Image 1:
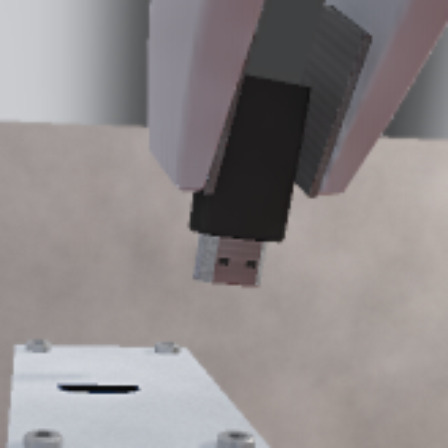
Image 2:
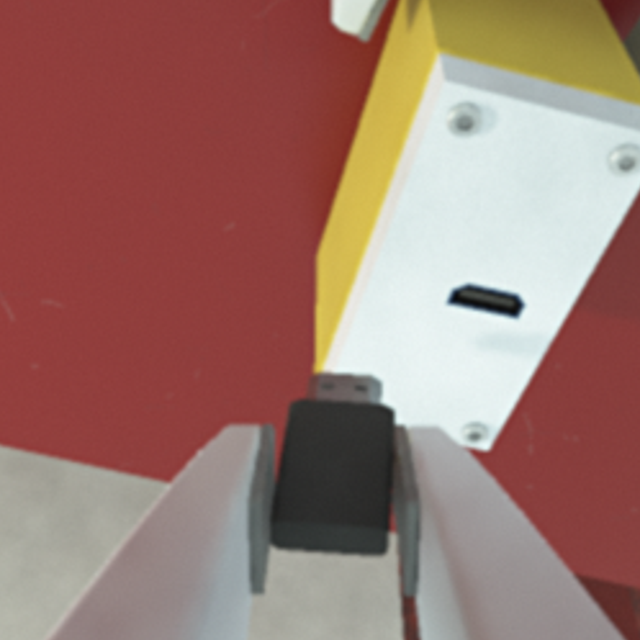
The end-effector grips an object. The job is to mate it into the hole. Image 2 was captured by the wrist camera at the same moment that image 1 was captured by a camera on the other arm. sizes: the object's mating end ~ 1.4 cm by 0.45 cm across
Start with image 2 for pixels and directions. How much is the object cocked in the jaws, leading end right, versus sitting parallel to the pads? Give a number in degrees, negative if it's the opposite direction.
5
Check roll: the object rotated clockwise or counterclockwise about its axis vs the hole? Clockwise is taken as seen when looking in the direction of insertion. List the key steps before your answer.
Across its leading end, its midline runs from [309, 378] to [383, 382]
Matched to the hole, that would run from [310, 371] to [381, 389]
So it's rolled about 15° counterclockwise
Final answer: counterclockwise
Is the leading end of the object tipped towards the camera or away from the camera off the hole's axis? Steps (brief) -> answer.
If it were straight, the object would be seen about 45° from end-on
It's seen about 43° from end-on
Its back end leans 45 - 43 = 2° towards the camera, so its leading end points away from the camera
Final answer: away
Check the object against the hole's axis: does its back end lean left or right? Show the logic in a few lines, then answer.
Leading end at [346, 380]
30 mm back along its center line: [332, 506]
If it were straight, that would be at [347, 509]
The difference has a component of 14.6 px left
At about 6.08 px/mm, that's 14.6 / 6.08 = 2.4 mm
Its back end leans asin(2.4 / 30) = 5° that way, so its leading end points right
Final answer: left
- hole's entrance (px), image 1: [98, 389]
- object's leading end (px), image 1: [228, 283]
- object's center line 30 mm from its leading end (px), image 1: [255, 119]
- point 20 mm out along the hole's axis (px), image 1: [101, 283]
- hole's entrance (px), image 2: [487, 300]
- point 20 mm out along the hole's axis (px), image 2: [501, 369]
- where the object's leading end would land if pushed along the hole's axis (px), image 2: [345, 314]
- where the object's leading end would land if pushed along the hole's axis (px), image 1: [221, 377]
